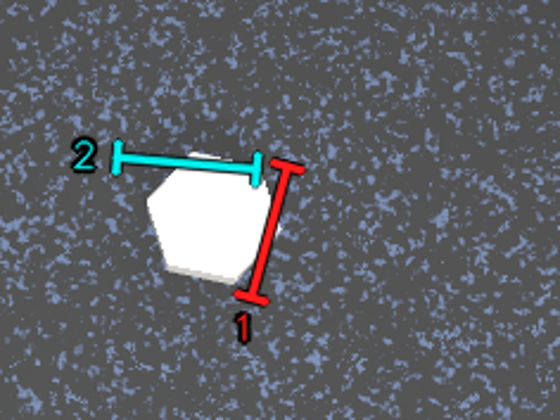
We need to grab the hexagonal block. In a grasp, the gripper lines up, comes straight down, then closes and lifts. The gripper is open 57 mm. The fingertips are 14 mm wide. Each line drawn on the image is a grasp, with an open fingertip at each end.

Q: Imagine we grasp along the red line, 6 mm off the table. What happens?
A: It slips out as the fingers close.
